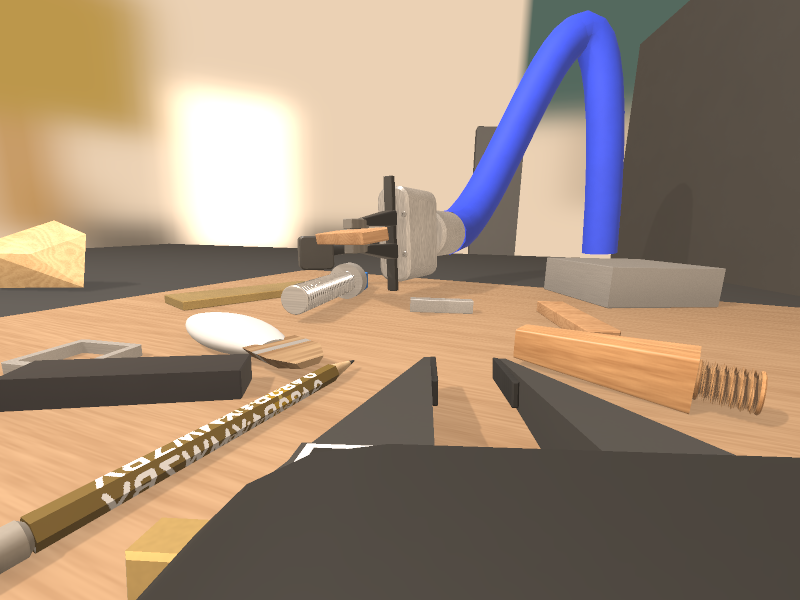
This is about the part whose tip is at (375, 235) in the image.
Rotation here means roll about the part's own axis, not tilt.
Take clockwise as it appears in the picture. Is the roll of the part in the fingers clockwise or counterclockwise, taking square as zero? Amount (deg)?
Counterclockwise, 7°
